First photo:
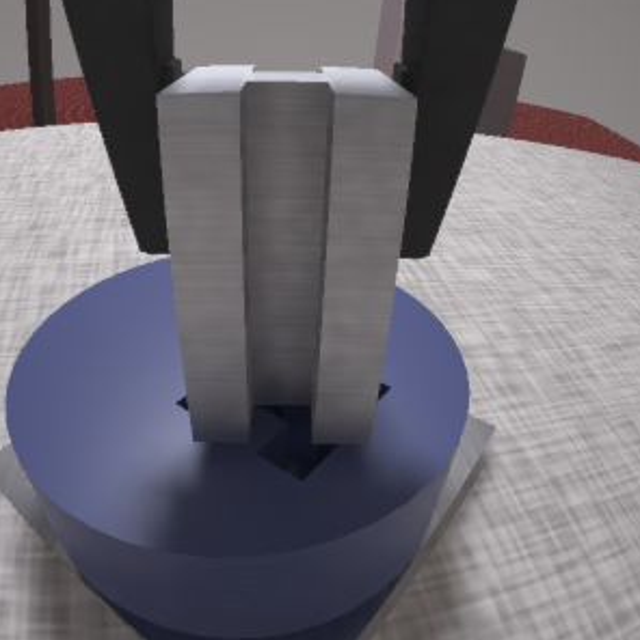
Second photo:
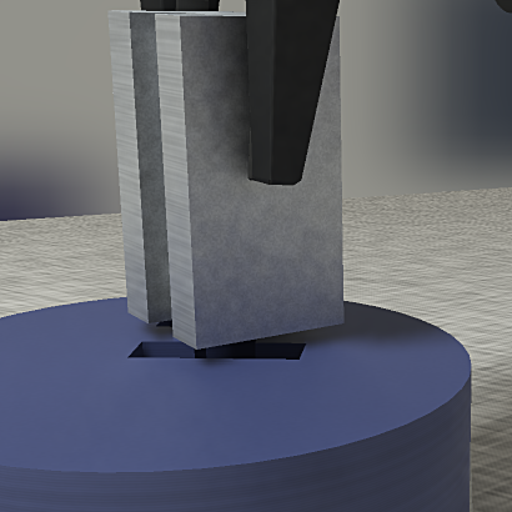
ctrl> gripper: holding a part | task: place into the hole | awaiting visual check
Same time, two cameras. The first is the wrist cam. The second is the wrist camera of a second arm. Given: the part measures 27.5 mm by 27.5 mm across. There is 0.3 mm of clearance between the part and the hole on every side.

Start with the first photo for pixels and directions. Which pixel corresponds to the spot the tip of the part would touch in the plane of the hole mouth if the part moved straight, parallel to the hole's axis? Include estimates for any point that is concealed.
(281, 399)

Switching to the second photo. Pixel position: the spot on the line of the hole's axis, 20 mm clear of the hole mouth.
(224, 222)

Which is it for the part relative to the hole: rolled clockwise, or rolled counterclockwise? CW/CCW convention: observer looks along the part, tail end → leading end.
Counterclockwise

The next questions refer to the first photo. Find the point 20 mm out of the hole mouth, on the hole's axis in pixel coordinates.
(287, 300)

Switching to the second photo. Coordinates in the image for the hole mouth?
(229, 334)

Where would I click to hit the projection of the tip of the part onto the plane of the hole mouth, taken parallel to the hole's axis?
(235, 334)

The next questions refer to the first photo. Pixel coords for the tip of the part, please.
(282, 386)

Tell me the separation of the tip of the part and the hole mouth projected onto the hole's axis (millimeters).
3.1 mm

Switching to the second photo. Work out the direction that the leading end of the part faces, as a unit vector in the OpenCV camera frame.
[-0.02, 0.96, 0.28]

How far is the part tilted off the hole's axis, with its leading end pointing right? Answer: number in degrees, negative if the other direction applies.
0

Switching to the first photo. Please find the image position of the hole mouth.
(285, 395)

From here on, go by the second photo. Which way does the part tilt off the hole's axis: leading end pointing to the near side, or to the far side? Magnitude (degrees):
0°

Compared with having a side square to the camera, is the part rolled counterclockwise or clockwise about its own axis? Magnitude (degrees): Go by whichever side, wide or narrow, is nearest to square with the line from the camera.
Counterclockwise, 26°

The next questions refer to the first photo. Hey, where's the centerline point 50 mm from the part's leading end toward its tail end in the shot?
(287, 87)

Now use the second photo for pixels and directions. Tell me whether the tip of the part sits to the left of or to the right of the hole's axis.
Right

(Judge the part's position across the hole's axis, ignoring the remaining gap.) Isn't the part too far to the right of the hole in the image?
Yes

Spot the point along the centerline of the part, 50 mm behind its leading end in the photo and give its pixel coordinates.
(222, 23)

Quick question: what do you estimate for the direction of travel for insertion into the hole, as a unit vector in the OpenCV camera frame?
[-0.02, 0.96, 0.28]

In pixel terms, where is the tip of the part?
(235, 317)
